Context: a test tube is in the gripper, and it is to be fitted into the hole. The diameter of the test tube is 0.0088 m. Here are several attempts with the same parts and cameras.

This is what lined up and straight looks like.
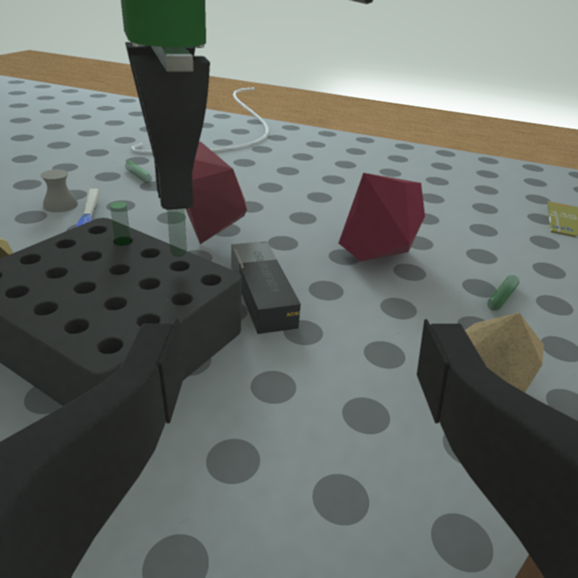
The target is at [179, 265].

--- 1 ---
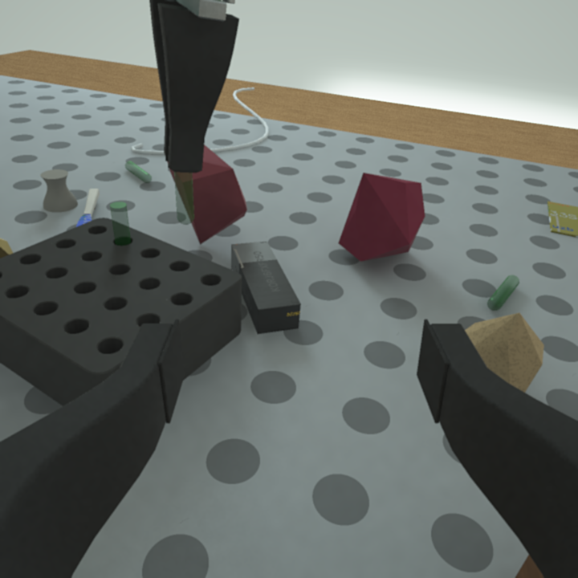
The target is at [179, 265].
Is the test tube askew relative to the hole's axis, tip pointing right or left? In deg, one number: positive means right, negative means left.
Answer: 0.0
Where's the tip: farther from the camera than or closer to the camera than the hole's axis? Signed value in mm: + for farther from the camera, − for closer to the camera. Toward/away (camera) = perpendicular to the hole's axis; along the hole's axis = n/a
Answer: 2.4
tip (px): [186, 223]
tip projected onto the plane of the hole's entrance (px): [188, 263]

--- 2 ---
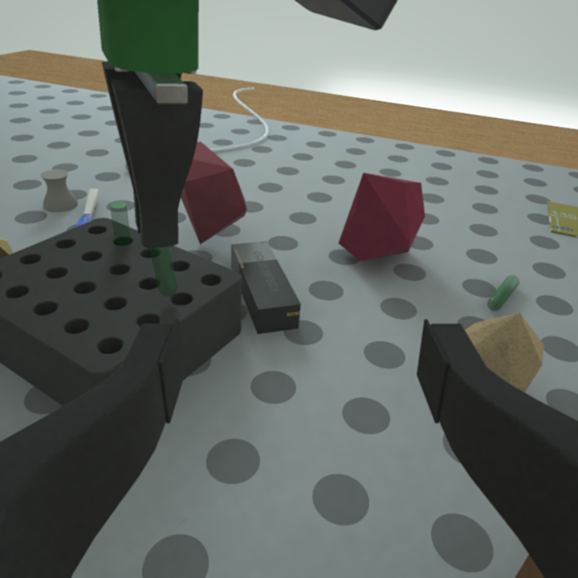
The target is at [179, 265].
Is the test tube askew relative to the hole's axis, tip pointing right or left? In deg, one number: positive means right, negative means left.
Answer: 5.9
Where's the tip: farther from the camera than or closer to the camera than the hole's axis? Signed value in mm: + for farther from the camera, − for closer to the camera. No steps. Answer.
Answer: -31.5
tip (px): [169, 294]
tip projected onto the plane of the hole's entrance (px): [169, 299]

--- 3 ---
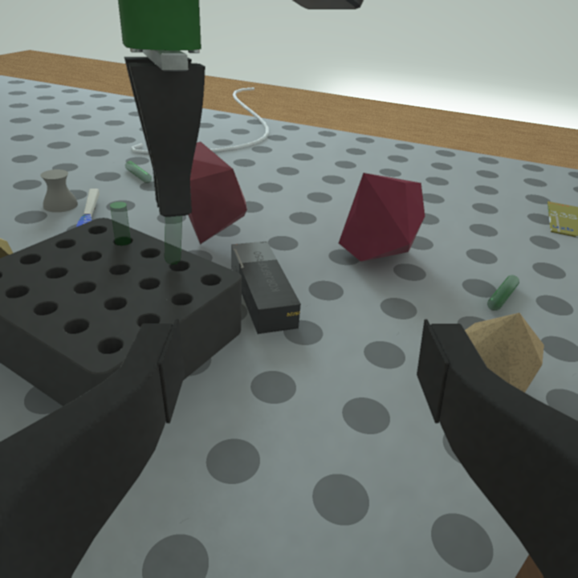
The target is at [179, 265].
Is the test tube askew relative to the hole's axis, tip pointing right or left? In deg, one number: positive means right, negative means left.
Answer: -4.8
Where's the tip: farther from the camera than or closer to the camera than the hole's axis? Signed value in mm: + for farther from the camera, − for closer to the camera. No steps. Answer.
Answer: -0.4
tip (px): [172, 263]
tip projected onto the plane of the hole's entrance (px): [172, 266]

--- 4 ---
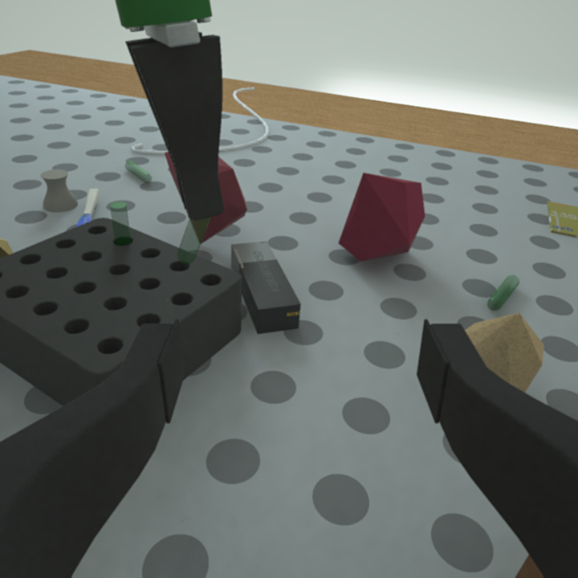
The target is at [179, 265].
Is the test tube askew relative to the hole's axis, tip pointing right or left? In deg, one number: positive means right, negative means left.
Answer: -17.5
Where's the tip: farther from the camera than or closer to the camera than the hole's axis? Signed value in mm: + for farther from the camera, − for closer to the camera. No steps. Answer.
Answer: -25.7
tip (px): [184, 261]
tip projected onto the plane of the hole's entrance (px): [186, 292]

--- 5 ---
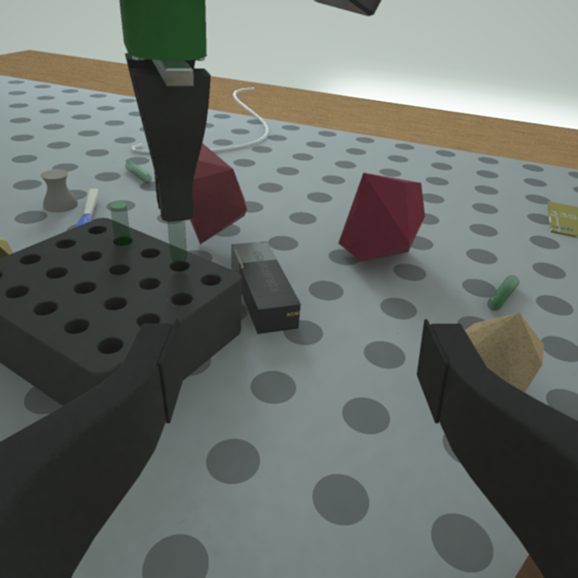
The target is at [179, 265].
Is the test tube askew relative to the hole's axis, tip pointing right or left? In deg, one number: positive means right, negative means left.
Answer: 0.7
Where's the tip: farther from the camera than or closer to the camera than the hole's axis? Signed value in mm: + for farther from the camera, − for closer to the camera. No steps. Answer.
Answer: -0.1
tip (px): [179, 261]
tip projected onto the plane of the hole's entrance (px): [179, 266]

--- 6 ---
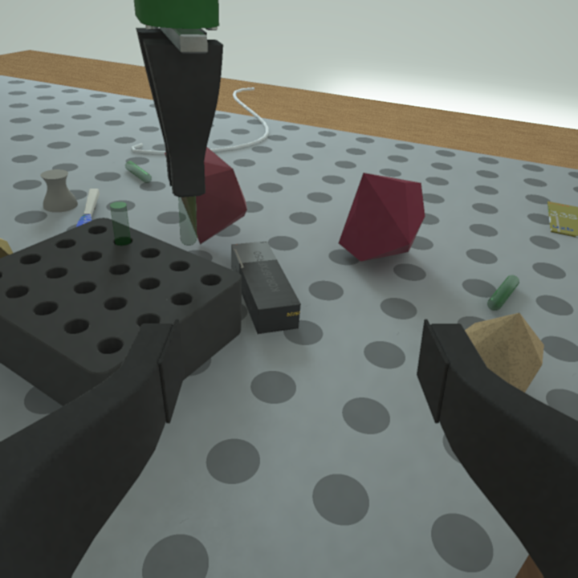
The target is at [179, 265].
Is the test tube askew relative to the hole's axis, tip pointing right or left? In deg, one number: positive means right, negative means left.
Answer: -0.8
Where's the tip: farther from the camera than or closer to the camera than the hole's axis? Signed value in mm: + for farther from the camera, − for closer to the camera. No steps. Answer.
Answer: 0.4
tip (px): [188, 244]
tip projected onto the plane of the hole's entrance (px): [189, 264]

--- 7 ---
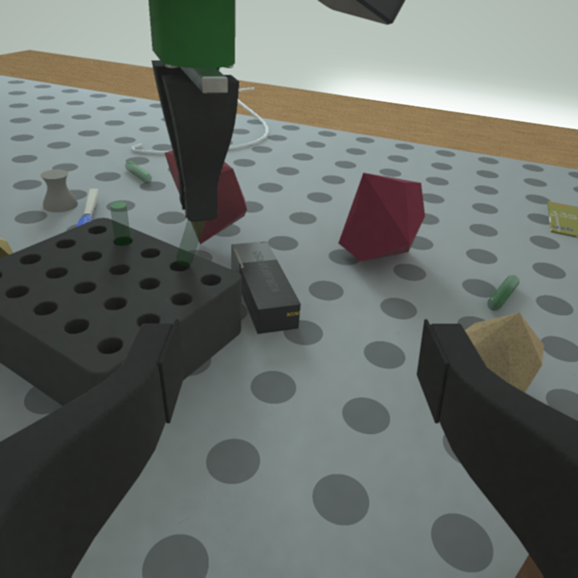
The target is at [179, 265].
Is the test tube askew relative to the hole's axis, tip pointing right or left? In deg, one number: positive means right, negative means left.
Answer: -18.2
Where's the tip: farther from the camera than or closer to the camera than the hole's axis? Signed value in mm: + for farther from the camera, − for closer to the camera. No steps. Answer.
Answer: 0.1
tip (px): [182, 264]
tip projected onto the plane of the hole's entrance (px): [182, 265]
